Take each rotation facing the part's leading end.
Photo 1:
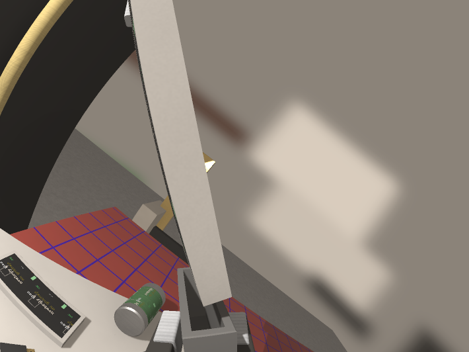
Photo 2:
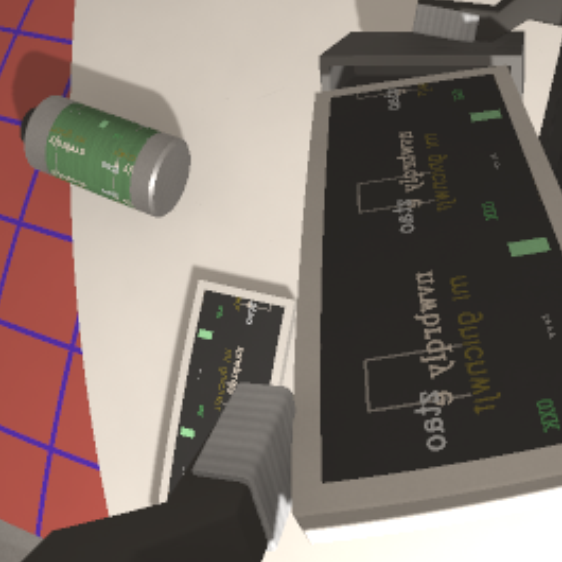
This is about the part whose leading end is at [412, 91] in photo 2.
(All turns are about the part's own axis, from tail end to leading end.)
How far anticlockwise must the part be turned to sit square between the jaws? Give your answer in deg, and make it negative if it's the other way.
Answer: 3

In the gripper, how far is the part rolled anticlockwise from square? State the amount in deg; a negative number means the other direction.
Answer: -3
